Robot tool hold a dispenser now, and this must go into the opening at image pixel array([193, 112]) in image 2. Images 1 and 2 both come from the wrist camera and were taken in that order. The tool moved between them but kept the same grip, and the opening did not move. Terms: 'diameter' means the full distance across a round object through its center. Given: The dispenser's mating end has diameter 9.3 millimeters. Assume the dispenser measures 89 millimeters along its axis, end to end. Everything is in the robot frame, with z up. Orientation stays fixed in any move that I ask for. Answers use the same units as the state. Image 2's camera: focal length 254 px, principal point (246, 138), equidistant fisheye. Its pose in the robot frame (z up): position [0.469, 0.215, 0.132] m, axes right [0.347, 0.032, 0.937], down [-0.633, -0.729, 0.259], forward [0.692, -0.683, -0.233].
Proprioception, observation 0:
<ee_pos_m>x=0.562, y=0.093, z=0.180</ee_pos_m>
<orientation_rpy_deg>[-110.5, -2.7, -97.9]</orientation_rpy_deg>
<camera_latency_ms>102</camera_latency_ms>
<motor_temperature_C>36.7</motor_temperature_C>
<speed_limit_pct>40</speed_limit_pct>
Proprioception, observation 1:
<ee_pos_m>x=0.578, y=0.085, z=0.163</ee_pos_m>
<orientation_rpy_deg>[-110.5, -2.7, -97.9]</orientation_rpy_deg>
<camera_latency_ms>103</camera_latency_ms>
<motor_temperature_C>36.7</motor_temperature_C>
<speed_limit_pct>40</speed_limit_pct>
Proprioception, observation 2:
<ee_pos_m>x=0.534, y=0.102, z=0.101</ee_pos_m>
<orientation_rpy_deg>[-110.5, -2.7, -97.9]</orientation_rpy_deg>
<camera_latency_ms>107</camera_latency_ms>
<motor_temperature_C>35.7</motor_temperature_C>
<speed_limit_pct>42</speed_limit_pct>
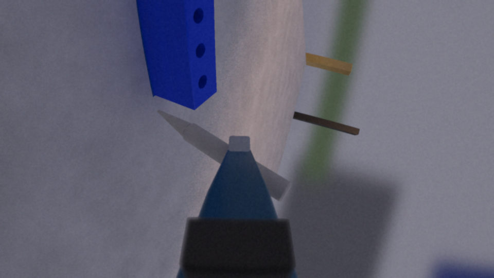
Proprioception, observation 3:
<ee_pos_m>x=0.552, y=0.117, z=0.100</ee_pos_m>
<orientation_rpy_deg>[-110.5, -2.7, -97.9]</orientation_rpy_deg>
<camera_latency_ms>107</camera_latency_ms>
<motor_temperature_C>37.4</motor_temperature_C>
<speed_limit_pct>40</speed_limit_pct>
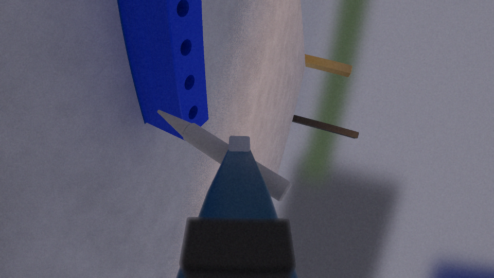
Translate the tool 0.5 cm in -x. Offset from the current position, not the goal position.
x=-0.005, y=0.000, z=0.000
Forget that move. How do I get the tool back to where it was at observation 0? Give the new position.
x=0.562, y=0.093, z=0.180
